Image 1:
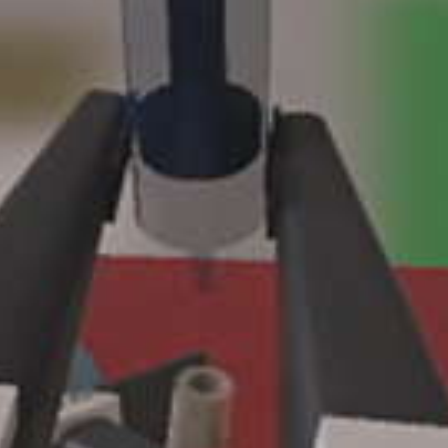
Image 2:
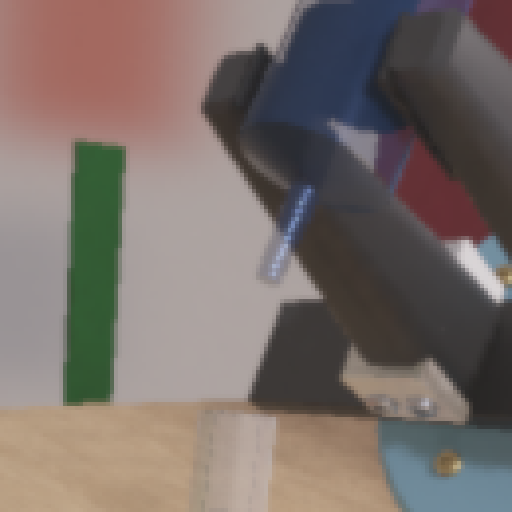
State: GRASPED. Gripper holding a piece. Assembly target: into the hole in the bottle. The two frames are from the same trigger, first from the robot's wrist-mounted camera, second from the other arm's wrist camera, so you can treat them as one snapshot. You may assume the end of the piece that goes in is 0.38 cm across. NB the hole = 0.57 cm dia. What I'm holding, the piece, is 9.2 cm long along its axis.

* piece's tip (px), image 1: (203, 286)
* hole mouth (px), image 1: (205, 383)
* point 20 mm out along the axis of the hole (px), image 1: (220, 263)
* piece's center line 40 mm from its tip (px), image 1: (197, 57)
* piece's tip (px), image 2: (267, 280)
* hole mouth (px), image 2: (237, 413)
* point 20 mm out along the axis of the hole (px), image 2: (256, 248)
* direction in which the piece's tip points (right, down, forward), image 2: [-0.38, 0.92, -0.13]
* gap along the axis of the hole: 16.1 mm
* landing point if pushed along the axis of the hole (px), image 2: (251, 414)
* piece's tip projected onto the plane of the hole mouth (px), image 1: (191, 382)
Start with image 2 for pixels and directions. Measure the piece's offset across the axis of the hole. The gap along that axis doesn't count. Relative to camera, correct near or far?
Far
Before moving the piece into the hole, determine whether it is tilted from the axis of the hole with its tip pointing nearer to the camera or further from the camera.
nearer
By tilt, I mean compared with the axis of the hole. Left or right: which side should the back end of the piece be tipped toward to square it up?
Left
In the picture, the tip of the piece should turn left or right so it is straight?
right
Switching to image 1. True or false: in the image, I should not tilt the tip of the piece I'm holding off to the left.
False
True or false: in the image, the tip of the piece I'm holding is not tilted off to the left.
True
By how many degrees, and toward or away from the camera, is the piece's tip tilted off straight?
16 degrees, away from the camera.
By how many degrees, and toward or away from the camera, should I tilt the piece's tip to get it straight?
16 degrees, toward the camera.
